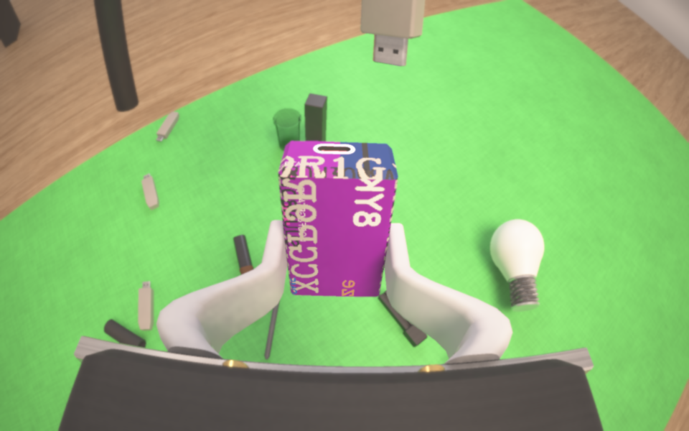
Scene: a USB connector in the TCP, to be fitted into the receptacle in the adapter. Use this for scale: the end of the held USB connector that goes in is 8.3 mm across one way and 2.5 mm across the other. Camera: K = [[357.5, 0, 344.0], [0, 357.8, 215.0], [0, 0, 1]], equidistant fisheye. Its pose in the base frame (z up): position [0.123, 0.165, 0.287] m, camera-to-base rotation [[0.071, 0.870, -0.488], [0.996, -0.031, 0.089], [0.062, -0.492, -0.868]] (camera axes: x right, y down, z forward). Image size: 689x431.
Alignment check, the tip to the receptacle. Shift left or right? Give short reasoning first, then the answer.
Tip at [389, 63], receptacle at [334, 148]
Gap along the axis ≈ 23.5 mm
Pushed straight in, it lands at [381, 150]
Its miss has a component of 46.9 px right
Scale that way ≈ 3.82 px/mm
Offset = 46.9 / 3.82 = 12.3 mm
=> Left

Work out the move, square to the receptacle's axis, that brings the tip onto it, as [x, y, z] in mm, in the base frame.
[-0.9, -12.3, -0.3]

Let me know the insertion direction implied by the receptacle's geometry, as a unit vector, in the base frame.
[0.35, 0.00, -0.93]

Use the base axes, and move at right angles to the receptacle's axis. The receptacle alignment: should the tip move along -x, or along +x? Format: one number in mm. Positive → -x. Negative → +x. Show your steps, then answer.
Move right ≈ -12.3 mm, along [0.14, 0.99, 0.05]
Move to the far side ≈ -0.9 mm, along [-0.92, 0.15, -0.35]
x: -12.3 × 0.14 + -0.9 × -0.92 = -0.9 mm
=> +0.9

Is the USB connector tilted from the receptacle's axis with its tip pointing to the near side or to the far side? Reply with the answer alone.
Near side

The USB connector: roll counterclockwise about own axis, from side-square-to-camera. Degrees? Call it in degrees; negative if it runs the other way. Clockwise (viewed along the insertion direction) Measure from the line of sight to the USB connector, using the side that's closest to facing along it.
-21

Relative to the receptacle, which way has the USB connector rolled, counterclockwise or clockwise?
Clockwise

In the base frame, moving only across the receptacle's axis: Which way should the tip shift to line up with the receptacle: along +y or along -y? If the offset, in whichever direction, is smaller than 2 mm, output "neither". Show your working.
Move right ≈ -12.3 mm, along [0.14, 0.99, 0.05]
Move to the far side ≈ -0.9 mm, along [-0.92, 0.15, -0.35]
y: -12.3 × 0.99 + -0.9 × 0.15 = -12.3 mm
=> -y

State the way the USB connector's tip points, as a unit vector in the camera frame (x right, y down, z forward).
[-0.03, 0.81, 0.58]

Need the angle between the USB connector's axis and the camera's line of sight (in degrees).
79

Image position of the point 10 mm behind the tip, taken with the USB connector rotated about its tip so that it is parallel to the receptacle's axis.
[392, 22]

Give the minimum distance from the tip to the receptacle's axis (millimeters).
12.3
